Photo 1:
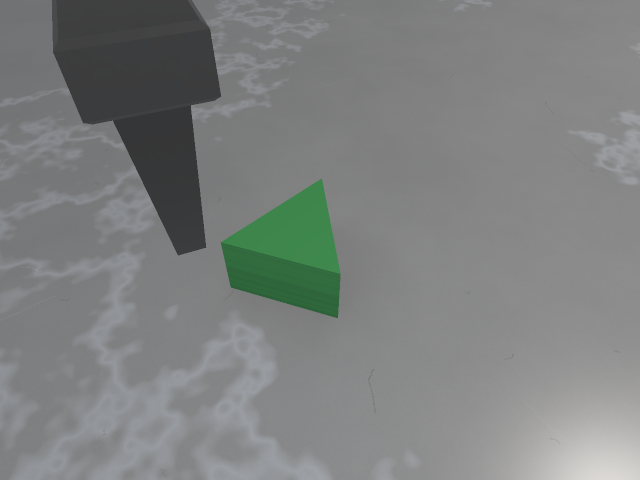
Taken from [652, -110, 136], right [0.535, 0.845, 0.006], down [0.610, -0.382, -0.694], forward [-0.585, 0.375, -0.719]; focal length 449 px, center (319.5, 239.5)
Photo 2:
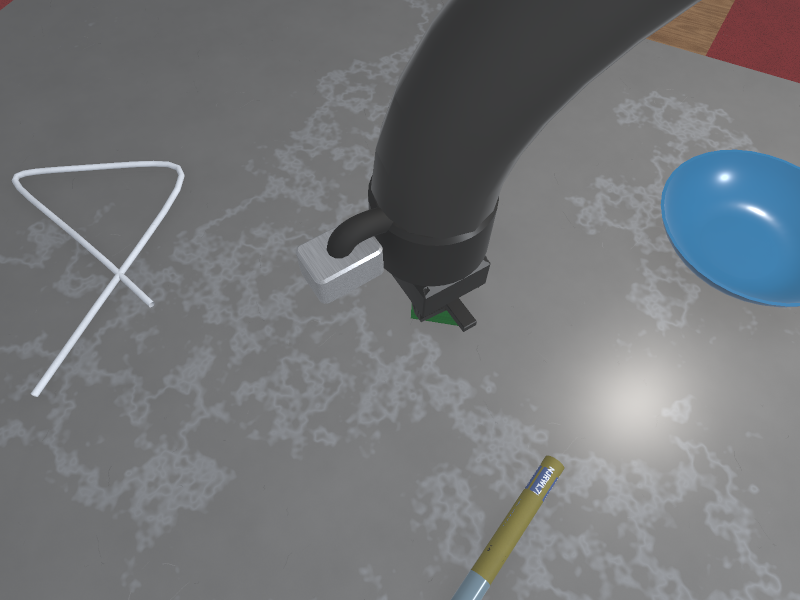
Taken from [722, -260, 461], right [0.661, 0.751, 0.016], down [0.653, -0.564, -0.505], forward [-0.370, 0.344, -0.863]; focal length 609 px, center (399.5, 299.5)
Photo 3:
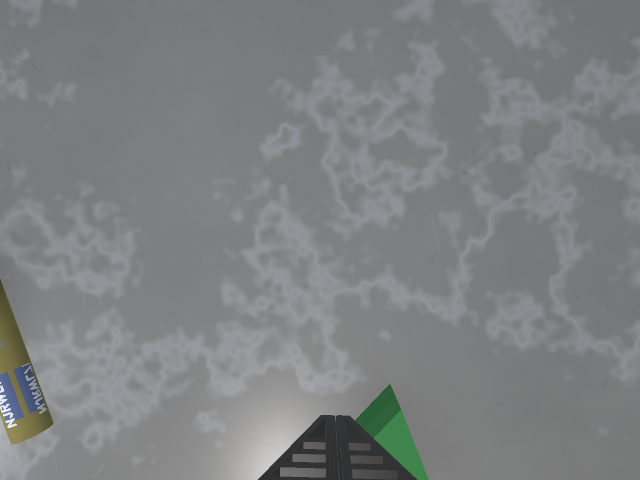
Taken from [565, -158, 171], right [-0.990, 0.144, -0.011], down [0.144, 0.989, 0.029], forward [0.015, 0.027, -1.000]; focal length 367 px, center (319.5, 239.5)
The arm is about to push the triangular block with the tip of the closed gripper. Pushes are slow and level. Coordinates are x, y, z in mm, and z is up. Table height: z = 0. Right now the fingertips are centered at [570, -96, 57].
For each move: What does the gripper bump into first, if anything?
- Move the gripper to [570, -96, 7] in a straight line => Nothing
